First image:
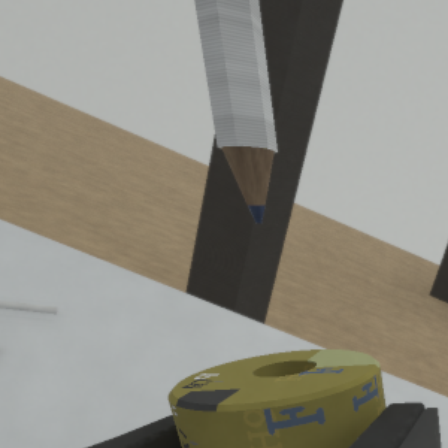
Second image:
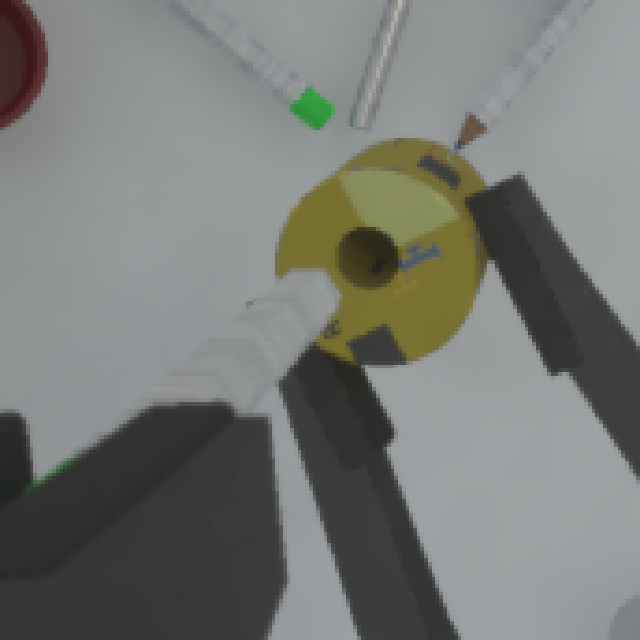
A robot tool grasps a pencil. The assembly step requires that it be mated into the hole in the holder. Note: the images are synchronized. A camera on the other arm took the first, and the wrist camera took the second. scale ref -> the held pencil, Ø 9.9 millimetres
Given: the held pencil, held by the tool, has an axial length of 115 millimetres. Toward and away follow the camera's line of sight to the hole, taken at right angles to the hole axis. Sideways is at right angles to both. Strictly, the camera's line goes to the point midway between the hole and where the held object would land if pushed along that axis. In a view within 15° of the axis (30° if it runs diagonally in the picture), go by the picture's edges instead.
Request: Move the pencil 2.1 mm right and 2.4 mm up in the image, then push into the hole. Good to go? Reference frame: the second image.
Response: No. That move goes the wrong way. Tilt the pencil's rear end 3.2° down in the image, pivoting on its leading end. Shift the pencil 2.1 mm right and 2.4 mm down in the image. Then guide it straight in.
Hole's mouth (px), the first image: (285, 368)
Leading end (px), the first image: (258, 223)
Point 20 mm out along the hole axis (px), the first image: (264, 267)
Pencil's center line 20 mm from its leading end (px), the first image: (242, 105)
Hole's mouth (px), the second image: (368, 258)
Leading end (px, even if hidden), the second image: (325, 282)
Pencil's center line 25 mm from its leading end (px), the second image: (293, 313)
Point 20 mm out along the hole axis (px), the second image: (347, 284)
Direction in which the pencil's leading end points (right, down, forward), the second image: [-0.05, -0.24, 0.97]
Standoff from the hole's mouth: 27.9 mm
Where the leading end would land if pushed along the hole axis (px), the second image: (356, 245)
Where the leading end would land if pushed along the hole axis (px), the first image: (287, 364)
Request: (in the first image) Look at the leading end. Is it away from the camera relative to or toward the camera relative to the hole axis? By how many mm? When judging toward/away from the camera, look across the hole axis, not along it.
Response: Away, 3.1 mm
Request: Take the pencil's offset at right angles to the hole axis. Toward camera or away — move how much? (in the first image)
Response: 3.1 mm toward the camera.
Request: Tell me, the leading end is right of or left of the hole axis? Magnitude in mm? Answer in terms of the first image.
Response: Right, 0.5 mm
